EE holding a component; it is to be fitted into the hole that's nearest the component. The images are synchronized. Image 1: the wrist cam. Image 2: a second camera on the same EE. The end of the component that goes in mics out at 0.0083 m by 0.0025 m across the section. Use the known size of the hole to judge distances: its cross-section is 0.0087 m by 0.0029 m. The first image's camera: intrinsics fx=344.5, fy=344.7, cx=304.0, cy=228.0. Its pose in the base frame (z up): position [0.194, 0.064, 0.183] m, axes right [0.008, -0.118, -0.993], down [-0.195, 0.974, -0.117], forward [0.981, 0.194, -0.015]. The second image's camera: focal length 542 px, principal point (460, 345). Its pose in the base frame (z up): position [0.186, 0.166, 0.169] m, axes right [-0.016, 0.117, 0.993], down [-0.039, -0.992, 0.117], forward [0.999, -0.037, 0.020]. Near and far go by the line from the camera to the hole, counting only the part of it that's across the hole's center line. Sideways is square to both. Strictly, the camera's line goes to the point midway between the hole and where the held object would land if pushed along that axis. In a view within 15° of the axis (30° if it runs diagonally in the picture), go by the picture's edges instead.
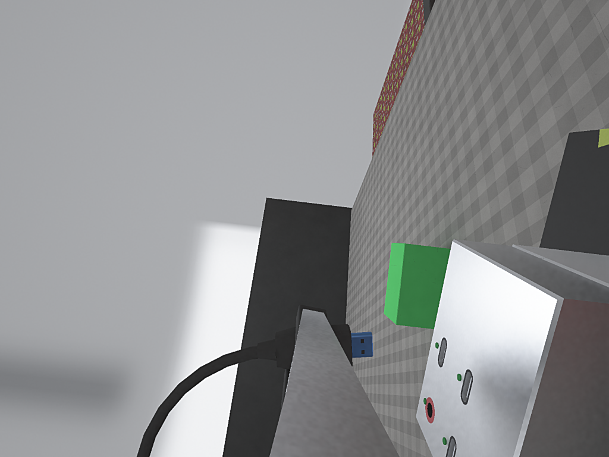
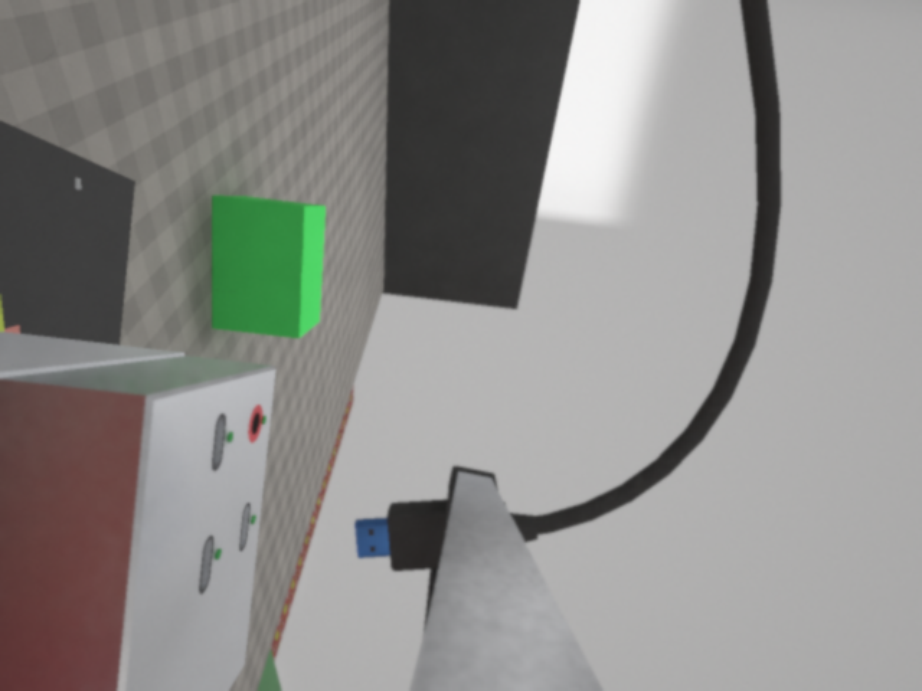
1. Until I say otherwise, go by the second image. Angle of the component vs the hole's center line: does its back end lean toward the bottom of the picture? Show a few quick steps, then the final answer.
Tip at (356, 538)
10 mm back along its center line: (405, 535)
If it were straight, that would be at (404, 544)
The difference has a component of 8.3 px toward the top of the picture
At about 5.16 px/mm, that's 8.3 / 5.16 = 1.6 mm
Its back end leans asin(1.6 / 10) = 9° that way, so its tip points toward the bottom of the picture
Answer: no
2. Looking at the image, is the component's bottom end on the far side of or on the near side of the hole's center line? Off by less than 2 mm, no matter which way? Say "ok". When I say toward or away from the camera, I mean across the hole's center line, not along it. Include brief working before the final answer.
The second image: tip at (356, 538), hole at (244, 526)
The first image: tip at (372, 344), hole at (442, 352)
Let g be the gap along the axis, d the offset away from the second image's camera, and s the offset downward in the second image
s ≈ -0.1 mm
In the second image it looks 22.0 mm out along the axis: 0.95 g + 0.3 d = 22.0
In the first image it looks -0.1 mm across the axis (down is positive): -0.78 d - 0.63 s = -0.1
Solving: g = 23.1 mm, d = 0.2 mm
Answer: ok
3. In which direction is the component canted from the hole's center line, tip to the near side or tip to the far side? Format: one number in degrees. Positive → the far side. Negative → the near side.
+4
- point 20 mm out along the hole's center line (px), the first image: (381, 345)
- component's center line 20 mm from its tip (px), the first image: (310, 347)
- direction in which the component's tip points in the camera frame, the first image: [1.00, -0.06, -0.01]
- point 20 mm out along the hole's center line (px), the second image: (342, 537)
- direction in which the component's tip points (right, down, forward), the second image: [-1.00, 0.06, -0.01]
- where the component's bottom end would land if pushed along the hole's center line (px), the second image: (245, 526)
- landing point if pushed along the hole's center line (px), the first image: (442, 352)
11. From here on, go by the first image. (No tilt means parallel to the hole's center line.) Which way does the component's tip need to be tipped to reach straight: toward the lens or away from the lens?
Away from the lens, by 5°.
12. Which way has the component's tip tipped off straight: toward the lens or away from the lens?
Toward the lens, by 5°.
